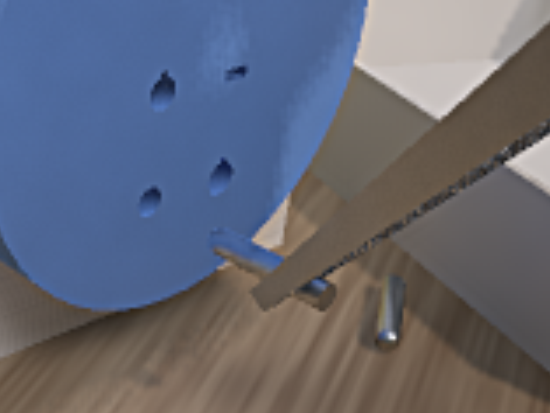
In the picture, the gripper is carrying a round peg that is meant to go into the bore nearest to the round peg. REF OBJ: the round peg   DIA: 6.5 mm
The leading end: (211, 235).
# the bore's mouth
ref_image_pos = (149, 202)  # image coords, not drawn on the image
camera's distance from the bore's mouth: 31.0 cm
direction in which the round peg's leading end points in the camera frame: [-0.65, -0.39, 0.66]
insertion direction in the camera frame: [-0.65, -0.39, 0.66]
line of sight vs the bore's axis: 53°
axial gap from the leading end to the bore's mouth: 20 mm
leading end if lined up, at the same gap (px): (212, 235)
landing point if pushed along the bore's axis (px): (149, 202)
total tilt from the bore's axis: 0°
